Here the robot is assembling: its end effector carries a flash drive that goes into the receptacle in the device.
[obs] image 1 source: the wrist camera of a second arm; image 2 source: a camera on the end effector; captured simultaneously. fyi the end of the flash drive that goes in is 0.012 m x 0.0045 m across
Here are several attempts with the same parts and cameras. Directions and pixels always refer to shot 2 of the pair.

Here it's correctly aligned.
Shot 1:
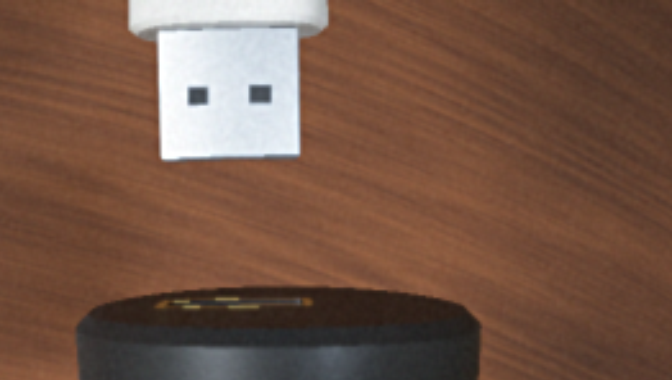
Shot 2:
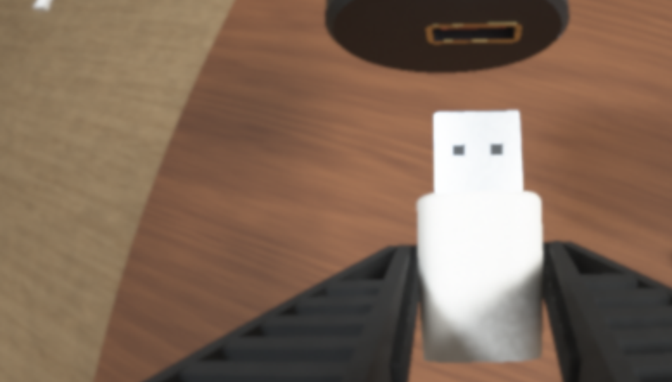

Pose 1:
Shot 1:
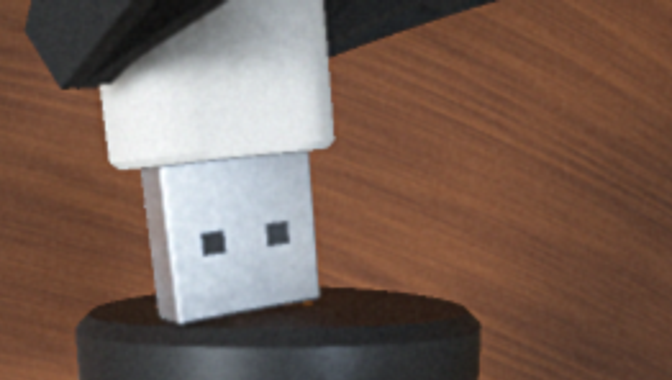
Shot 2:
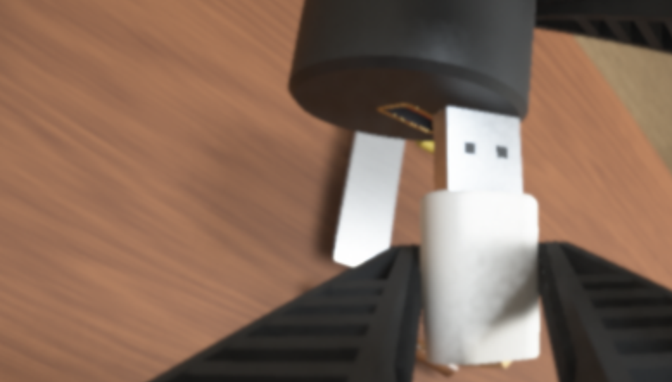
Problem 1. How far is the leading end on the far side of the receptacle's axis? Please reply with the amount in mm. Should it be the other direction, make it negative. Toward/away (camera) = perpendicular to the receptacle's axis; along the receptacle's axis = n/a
-7
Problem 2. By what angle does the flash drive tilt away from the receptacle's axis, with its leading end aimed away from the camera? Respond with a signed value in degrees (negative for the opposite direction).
0
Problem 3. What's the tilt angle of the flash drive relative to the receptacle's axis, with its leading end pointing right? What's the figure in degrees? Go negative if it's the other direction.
-7
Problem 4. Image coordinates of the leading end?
(476, 115)
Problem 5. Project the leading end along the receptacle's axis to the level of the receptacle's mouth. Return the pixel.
(477, 110)
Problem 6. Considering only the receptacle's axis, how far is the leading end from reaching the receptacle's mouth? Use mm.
1 mm

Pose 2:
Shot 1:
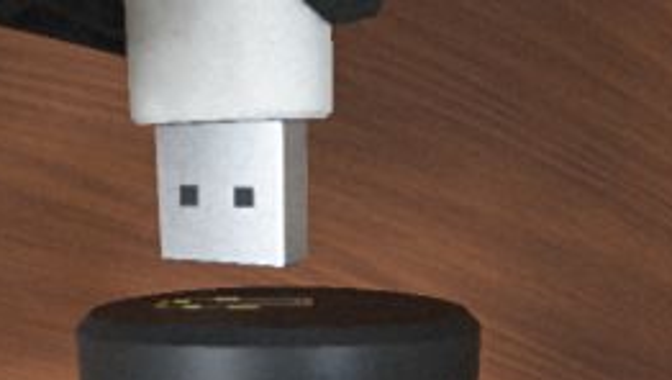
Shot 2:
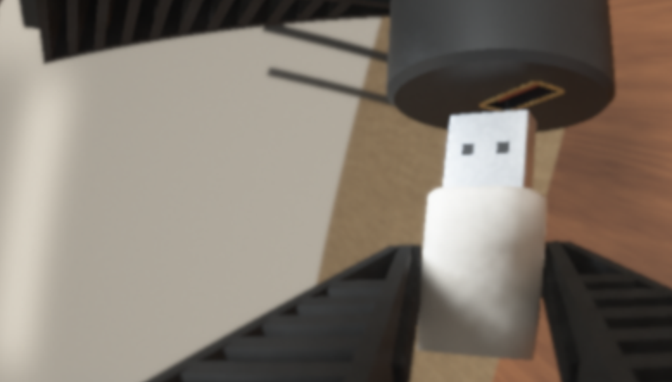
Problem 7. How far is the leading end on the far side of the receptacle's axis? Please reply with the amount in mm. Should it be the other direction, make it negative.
-3
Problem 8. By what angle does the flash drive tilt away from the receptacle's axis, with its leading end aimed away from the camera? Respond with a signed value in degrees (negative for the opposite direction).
4
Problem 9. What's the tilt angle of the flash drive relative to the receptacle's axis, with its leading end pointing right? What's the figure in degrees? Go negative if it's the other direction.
4
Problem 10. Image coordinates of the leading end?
(493, 117)
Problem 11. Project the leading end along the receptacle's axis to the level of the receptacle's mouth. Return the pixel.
(493, 90)
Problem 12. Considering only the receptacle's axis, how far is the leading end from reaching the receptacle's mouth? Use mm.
4 mm
